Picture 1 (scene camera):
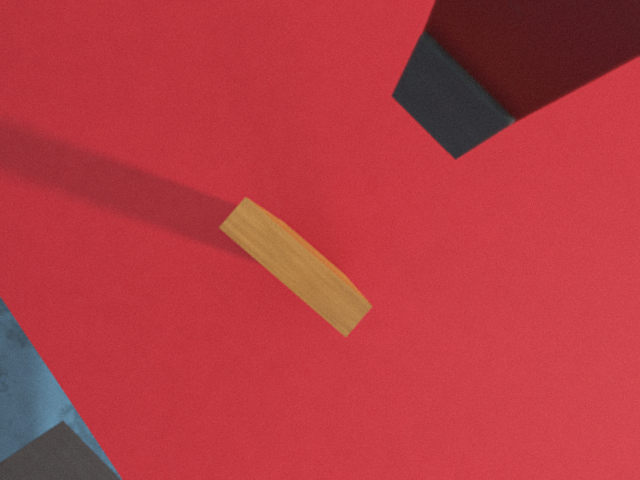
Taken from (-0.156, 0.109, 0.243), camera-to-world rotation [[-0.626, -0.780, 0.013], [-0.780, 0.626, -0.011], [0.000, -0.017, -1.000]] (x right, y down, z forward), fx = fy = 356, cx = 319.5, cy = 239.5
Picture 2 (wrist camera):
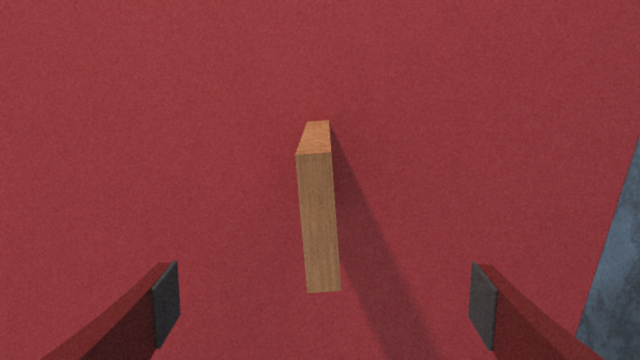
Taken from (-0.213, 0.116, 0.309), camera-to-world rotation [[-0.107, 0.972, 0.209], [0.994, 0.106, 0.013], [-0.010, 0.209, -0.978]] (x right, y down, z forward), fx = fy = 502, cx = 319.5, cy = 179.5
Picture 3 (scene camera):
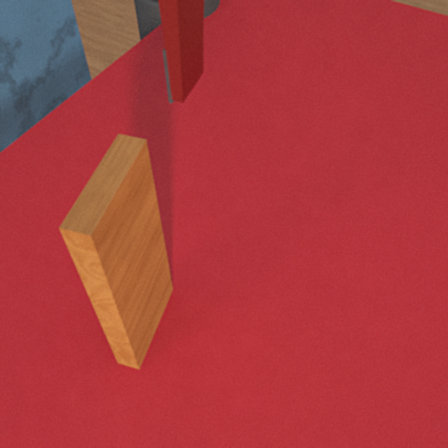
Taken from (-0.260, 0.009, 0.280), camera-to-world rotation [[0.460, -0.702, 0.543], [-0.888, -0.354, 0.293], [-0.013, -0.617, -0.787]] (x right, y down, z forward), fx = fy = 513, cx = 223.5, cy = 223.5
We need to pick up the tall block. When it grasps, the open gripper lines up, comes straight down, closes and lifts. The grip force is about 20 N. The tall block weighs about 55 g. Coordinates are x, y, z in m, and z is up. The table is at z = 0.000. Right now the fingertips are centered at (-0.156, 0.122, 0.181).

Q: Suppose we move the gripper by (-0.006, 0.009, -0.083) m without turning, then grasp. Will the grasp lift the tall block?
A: Yes.

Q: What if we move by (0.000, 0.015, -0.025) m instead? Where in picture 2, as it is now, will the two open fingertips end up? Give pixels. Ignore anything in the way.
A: (248, 259) and (494, 261)

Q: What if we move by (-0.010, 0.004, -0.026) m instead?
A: (216, 226) and (464, 227)
